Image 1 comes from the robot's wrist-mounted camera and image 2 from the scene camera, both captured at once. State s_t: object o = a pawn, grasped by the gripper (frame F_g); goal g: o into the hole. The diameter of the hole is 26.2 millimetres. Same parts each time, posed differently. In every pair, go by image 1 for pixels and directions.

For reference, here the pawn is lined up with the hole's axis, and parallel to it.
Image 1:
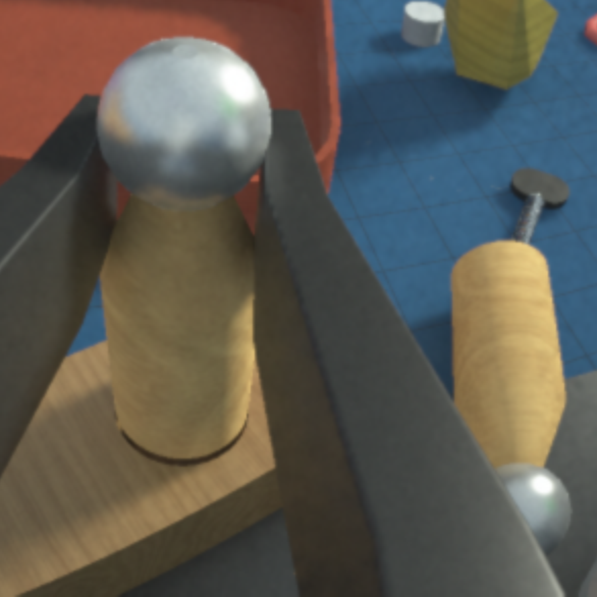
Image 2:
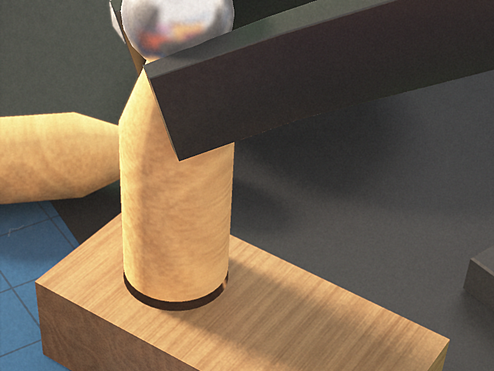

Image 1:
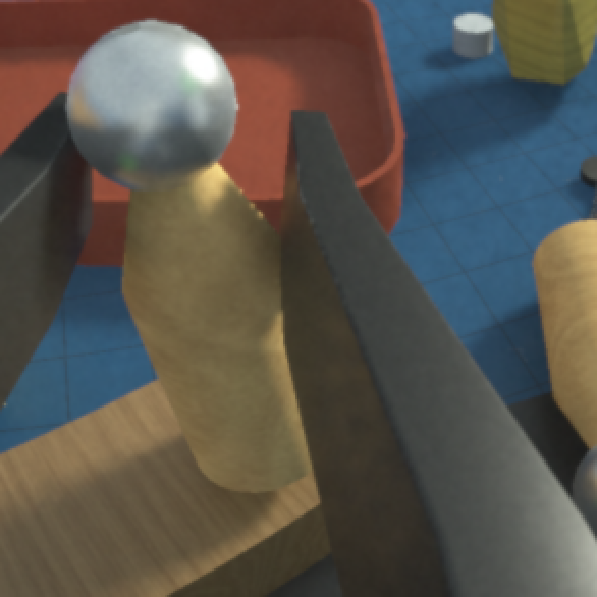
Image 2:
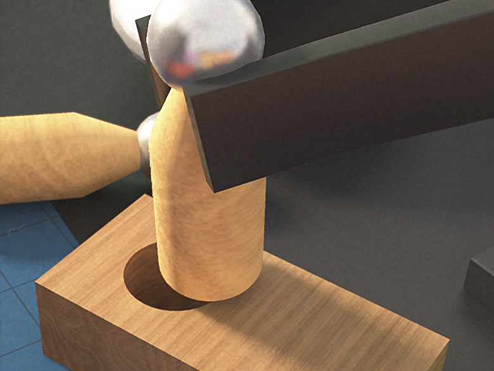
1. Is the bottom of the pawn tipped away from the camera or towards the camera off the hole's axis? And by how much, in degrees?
Towards, 6 deg
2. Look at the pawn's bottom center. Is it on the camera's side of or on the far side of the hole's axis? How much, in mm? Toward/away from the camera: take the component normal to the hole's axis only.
Camera's side, 8 mm

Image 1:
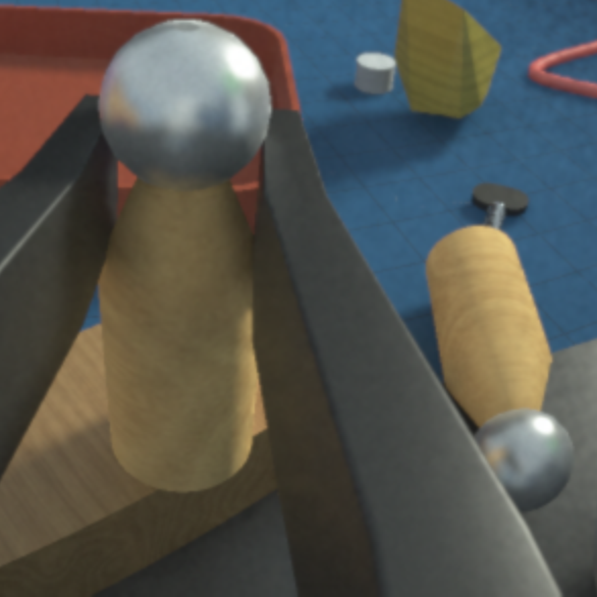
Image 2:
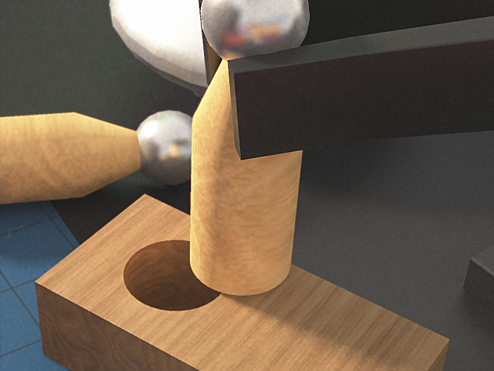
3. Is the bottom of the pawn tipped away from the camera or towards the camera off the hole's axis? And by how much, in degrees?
0 deg
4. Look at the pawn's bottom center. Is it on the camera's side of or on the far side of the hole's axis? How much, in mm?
Camera's side, 17 mm

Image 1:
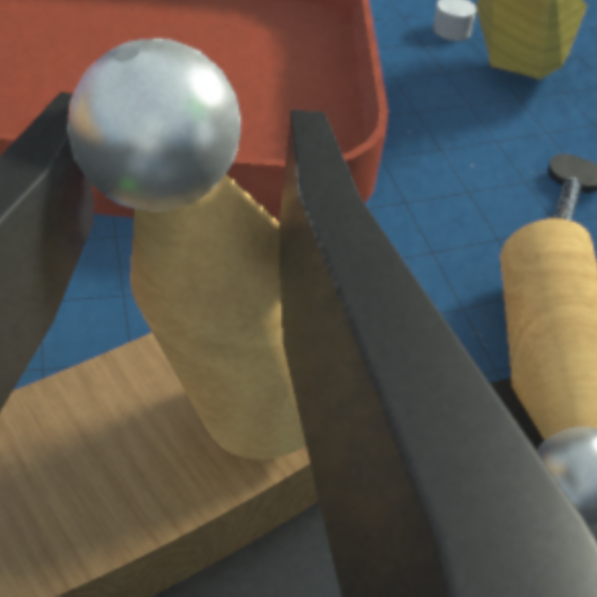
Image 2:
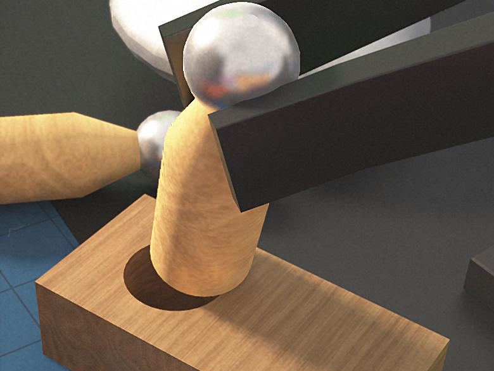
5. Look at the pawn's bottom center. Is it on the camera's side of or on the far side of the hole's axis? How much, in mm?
Camera's side, 7 mm

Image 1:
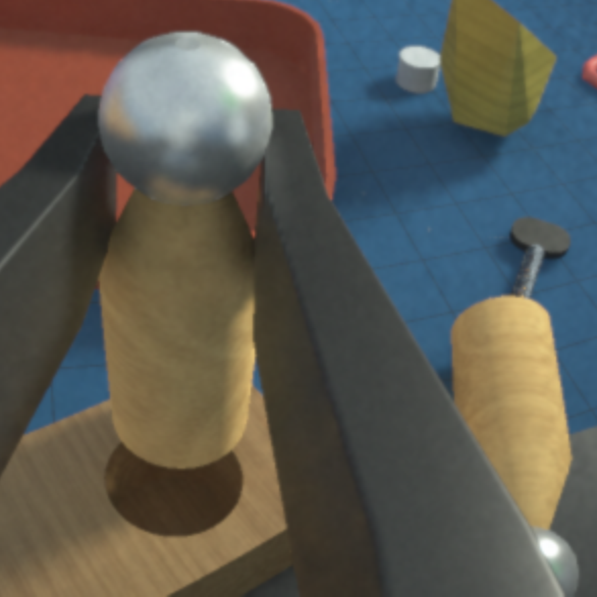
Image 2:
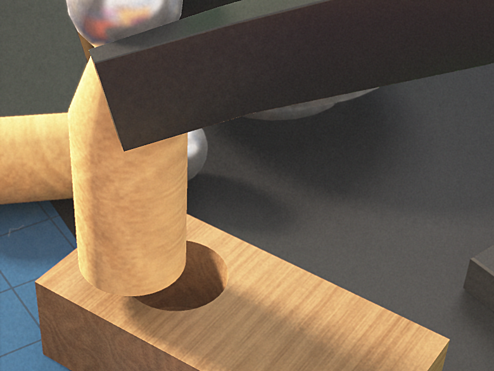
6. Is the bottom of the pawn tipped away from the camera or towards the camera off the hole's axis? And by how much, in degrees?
0 deg
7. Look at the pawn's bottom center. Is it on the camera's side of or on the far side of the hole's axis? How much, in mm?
Far side, 11 mm
